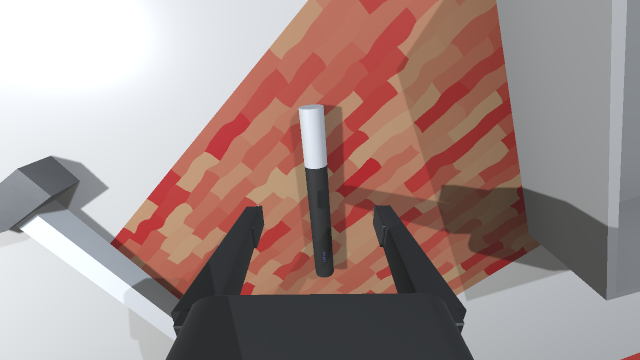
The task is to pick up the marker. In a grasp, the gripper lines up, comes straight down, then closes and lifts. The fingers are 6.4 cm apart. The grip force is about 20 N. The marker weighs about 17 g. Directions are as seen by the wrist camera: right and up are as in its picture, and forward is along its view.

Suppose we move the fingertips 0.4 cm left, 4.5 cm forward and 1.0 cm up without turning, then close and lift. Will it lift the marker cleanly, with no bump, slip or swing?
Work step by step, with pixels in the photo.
Open fingertips: [271, 193] and [356, 193]
Their height above the table: 0.7 cm
Way in: clear.
The fingers overlap it by 0.9 cm from their tips.
Width at the pads: 1.6 cm
Once gripped, the pads press on it head-on.
Weight: about 17 g
Center of mass: [318, 200], 0.6 cm horizontally from the middle of where it's gripped
The pads can hold that.
Answer: Yes.

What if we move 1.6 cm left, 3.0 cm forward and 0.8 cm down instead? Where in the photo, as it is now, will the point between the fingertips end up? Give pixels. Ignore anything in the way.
[296, 220]

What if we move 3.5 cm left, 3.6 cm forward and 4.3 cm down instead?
[270, 267]

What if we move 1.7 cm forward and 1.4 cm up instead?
[318, 189]
